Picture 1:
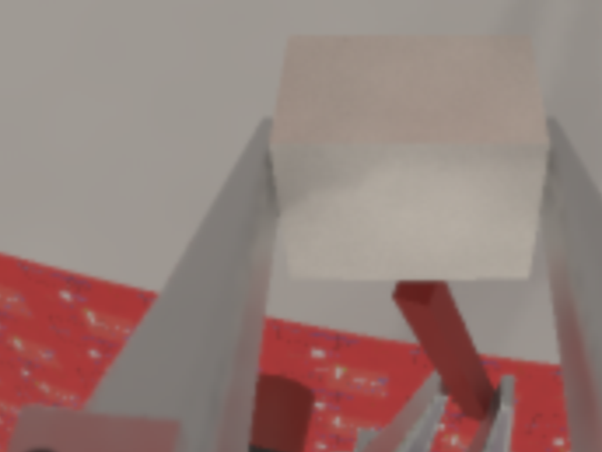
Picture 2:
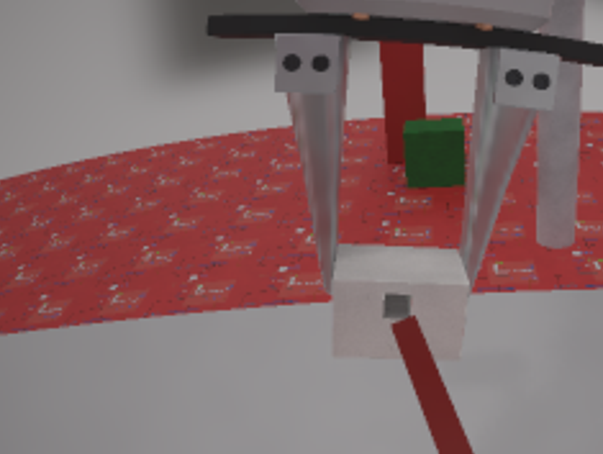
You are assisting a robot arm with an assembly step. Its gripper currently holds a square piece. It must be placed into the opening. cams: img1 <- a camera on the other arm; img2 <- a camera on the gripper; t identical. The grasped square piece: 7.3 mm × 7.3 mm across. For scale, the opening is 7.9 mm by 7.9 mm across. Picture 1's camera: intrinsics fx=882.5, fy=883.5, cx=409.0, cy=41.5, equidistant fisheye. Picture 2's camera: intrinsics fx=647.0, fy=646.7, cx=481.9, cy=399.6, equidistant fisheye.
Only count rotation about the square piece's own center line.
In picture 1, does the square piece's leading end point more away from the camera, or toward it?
Toward
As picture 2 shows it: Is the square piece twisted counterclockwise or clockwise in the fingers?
Counterclockwise
